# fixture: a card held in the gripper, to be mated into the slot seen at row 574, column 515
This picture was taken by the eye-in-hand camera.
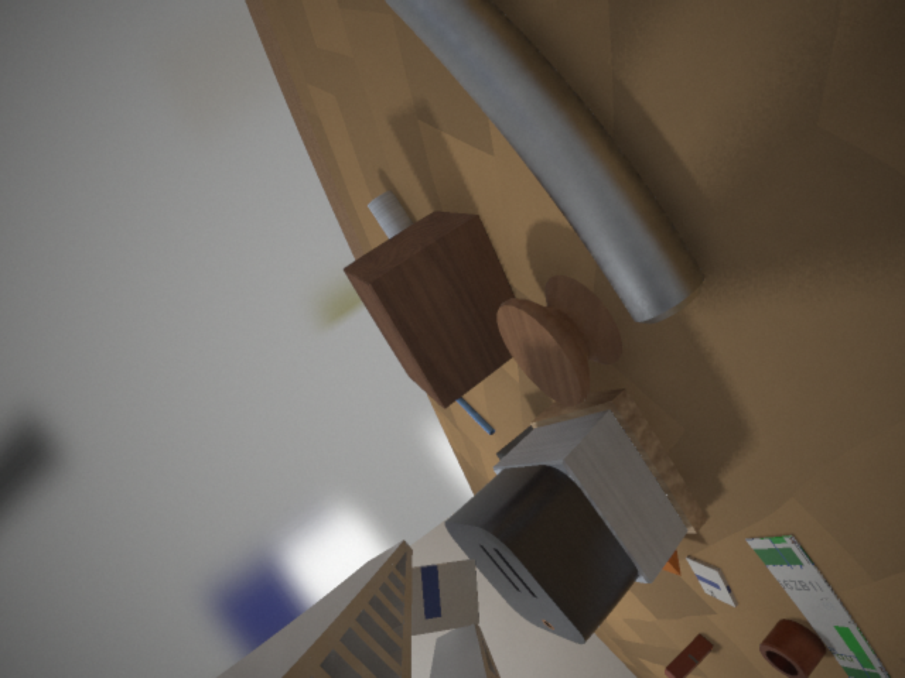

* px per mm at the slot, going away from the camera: 0.7

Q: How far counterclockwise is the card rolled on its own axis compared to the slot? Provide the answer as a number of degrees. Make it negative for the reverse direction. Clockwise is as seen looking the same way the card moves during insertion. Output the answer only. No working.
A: -2

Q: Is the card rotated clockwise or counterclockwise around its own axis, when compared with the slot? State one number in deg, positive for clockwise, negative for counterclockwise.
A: 2

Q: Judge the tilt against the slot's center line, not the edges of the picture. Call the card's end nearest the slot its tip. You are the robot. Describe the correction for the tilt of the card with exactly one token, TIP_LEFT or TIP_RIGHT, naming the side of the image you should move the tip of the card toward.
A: TIP_LEFT

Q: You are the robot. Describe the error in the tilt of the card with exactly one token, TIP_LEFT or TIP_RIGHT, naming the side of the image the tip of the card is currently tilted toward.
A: TIP_RIGHT

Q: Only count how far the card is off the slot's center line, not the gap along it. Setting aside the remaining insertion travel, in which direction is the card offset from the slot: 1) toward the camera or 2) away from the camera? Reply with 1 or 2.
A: 2

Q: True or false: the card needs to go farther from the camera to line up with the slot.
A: False
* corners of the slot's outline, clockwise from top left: [493, 548], [497, 549], [537, 598], [533, 596]
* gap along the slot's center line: 13 mm
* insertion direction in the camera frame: [0.72, -0.51, 0.47]
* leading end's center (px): [476, 591]

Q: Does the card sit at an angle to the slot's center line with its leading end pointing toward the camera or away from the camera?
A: away

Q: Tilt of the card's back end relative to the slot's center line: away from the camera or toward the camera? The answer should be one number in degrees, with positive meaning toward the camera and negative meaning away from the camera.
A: 15
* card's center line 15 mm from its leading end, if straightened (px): [444, 620]
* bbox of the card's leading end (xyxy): [473, 558, 479, 623]
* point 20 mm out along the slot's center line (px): [474, 614]
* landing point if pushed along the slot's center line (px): [503, 565]
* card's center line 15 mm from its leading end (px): [434, 598]
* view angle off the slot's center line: 76 degrees
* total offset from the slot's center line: 6 mm
